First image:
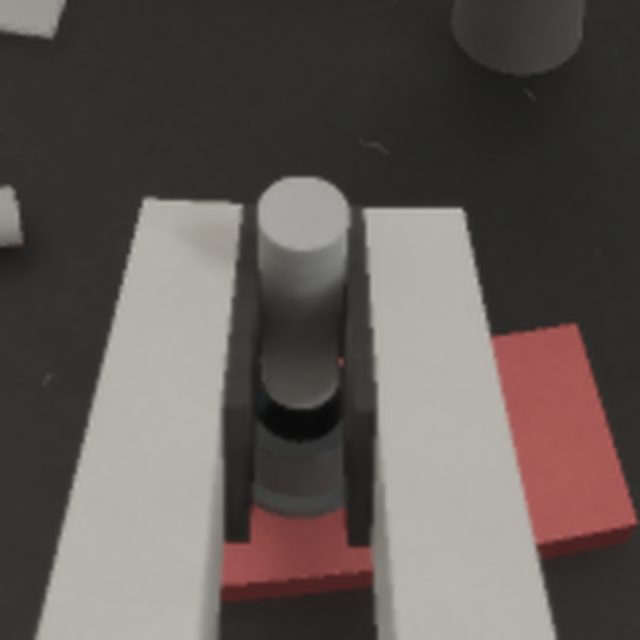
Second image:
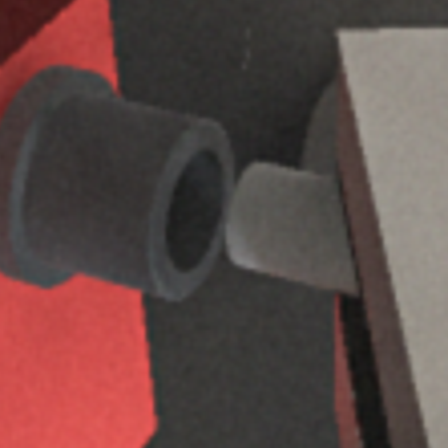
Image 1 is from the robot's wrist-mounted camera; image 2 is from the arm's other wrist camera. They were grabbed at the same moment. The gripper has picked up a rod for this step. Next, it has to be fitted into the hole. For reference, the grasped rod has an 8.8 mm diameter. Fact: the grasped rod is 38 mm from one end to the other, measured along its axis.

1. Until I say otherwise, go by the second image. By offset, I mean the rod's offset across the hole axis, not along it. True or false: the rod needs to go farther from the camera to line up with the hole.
False
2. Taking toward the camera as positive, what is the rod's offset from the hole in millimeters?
-1.5 mm
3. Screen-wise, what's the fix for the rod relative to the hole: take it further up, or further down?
Take it further down on the screen.
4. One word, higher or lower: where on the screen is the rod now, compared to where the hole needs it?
higher
